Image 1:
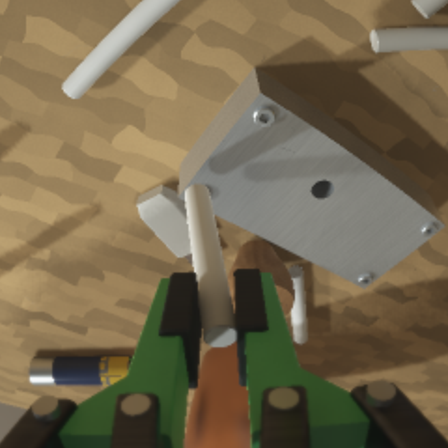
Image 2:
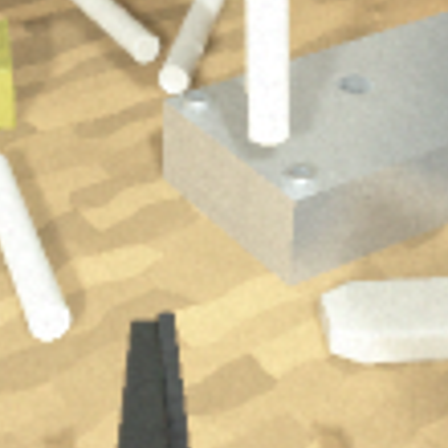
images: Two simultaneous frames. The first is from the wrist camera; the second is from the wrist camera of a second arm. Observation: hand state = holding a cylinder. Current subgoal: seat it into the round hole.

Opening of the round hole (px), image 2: [355, 84]
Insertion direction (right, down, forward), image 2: [0.03, 0.86, 0.51]
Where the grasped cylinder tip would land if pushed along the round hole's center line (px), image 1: [197, 177]
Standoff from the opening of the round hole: 8.6 mm
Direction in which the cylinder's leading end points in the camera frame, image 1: [-0.17, -0.73, 0.66]
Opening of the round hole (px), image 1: [322, 189]
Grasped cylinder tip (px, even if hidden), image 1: [197, 193]
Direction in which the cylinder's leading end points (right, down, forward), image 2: [0.07, 0.92, 0.39]
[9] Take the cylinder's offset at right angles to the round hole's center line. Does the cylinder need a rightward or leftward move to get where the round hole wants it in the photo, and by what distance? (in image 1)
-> Rightward, 41.7 mm
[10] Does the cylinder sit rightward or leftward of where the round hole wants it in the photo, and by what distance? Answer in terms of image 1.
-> Leftward, 41.7 mm
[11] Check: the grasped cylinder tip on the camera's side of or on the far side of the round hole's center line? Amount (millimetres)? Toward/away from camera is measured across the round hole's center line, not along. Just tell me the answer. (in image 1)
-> Camera's side, 13.1 mm
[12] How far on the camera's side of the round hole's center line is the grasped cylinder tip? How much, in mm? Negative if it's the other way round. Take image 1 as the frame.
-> +13.1
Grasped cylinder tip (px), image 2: [268, 137]
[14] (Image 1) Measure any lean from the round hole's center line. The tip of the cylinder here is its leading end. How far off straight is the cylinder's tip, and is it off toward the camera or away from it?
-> 4°, away from the camera
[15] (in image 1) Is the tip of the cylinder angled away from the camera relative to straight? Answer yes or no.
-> yes
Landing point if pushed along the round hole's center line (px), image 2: [267, 173]
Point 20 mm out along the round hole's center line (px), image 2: [362, 3]
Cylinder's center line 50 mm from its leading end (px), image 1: [216, 307]
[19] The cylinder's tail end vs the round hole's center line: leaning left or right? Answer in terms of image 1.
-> Right
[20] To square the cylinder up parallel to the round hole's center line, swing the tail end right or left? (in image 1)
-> Left
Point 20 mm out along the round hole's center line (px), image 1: [334, 228]
